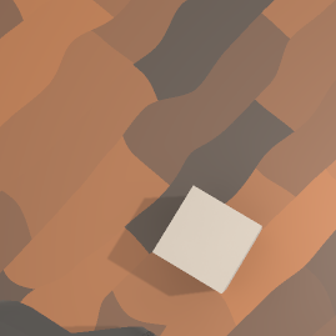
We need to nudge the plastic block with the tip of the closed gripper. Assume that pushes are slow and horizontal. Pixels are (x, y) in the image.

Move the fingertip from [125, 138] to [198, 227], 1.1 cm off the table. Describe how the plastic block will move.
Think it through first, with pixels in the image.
In the image, it goes mostly down.
The center of mass is at [210, 240].
The push's line passes through the center of mass.
Pushing down, through the center of mass, slides it with almost no turn.
Answer: It slides along with almost no turn.
